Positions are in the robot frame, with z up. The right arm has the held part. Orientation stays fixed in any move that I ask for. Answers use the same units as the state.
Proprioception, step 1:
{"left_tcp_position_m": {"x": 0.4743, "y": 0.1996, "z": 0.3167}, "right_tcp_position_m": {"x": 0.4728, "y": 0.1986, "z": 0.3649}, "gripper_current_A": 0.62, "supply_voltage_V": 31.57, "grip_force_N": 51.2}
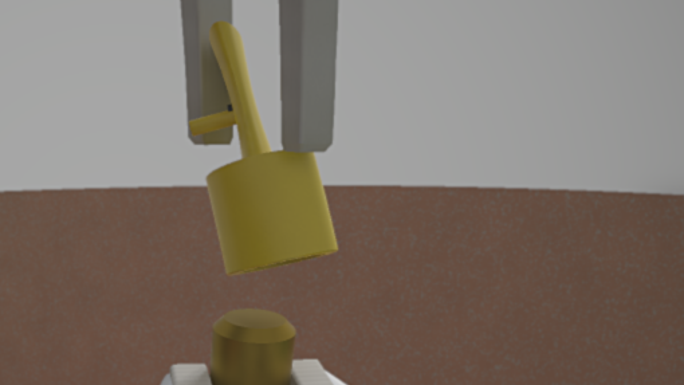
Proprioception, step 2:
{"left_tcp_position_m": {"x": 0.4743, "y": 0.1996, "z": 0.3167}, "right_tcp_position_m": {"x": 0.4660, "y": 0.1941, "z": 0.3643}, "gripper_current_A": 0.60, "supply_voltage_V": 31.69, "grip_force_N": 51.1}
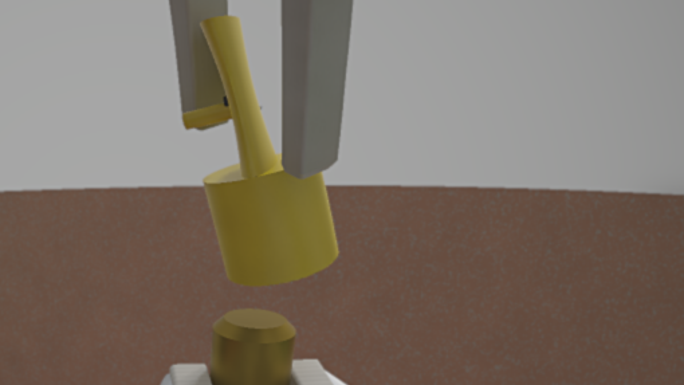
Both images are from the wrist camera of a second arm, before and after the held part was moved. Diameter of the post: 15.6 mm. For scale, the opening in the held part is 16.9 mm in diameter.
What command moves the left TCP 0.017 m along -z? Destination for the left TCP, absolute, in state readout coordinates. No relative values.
{"x": 0.4743, "y": 0.1996, "z": 0.2997}
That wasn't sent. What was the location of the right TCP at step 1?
{"x": 0.4728, "y": 0.1986, "z": 0.3649}
